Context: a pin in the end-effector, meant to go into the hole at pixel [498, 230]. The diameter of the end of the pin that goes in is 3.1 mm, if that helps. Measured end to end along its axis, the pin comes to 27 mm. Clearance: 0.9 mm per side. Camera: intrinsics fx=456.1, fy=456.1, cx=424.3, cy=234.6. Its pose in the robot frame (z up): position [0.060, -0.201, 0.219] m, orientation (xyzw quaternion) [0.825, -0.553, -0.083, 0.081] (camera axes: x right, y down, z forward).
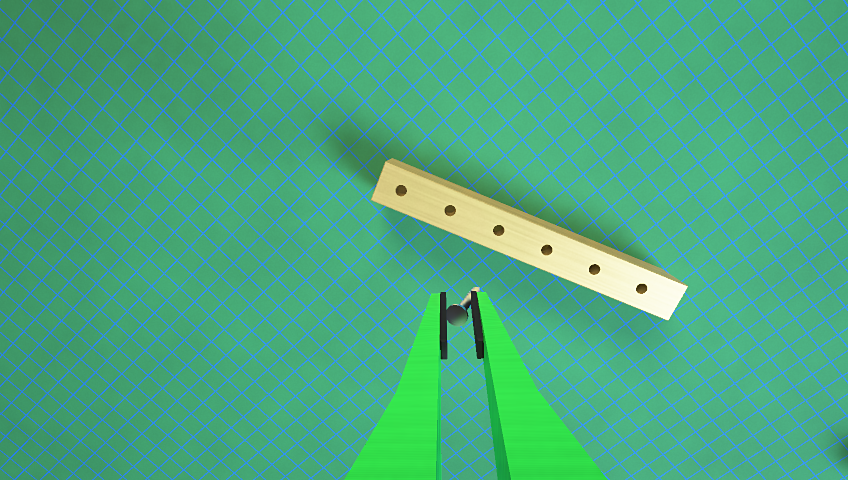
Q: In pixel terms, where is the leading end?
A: (478, 287)
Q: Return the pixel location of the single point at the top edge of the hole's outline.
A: (498, 224)
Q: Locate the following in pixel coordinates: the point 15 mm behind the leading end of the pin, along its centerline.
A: (466, 302)
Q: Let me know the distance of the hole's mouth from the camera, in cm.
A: 19.9 cm
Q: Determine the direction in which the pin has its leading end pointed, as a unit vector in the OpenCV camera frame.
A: [0.36, -0.22, 0.91]
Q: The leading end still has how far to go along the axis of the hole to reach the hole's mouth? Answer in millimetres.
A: Unclear from nearly end-on: roughly 28 to 49 mm. A look from the side would help.
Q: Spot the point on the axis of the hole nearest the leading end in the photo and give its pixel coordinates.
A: (511, 255)
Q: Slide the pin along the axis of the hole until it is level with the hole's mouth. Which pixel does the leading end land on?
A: (472, 256)
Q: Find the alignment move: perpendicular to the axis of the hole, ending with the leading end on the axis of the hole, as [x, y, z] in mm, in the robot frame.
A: [15.2, -5.7, 0.0]
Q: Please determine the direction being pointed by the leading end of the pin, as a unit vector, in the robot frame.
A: [0.13, -0.29, -0.95]
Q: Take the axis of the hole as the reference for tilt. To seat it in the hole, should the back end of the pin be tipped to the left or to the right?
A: right
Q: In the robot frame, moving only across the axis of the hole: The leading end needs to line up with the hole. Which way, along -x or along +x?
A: +x
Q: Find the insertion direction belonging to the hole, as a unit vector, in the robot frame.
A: [0.00, 0.00, -1.00]
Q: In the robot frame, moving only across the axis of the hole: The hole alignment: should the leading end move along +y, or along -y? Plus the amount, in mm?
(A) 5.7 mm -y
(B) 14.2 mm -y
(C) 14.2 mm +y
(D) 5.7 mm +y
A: A
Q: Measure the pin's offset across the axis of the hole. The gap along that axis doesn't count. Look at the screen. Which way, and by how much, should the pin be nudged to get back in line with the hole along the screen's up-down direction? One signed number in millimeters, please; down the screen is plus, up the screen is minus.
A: -11.9 mm
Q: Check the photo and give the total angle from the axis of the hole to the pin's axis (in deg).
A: 18
